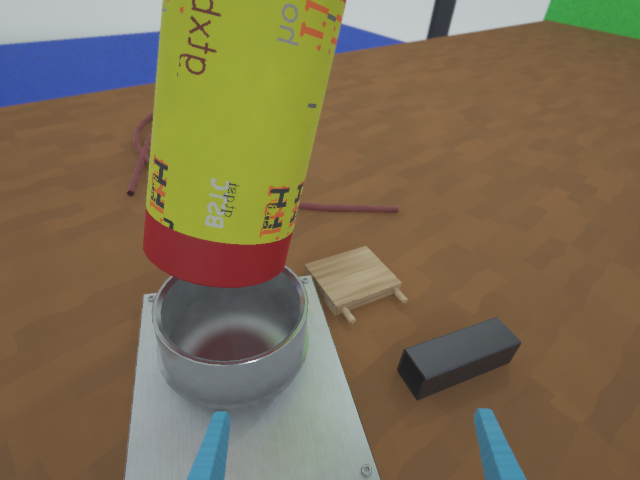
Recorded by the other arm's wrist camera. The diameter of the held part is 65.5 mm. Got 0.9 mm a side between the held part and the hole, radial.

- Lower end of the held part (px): (217, 253)
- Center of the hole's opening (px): (232, 300)
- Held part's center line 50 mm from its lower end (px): (233, 151)
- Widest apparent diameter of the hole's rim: 141 px
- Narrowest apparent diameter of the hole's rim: 101 px
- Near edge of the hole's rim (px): (238, 357)
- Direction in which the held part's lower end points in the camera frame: [-0.24, 0.90, 0.38]
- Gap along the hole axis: 21.3 mm
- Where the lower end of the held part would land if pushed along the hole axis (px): (220, 285)

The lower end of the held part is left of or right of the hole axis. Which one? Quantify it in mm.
Left, 5.5 mm

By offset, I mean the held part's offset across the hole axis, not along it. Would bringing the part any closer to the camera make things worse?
No

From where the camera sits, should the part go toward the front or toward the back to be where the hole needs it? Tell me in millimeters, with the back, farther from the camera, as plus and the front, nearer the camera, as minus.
-11.2 mm

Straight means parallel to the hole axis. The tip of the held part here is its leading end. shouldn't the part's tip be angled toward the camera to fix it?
no

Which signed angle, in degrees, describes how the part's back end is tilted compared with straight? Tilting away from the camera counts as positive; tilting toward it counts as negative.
+13°

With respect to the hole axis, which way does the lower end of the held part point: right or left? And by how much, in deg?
Left, 12°
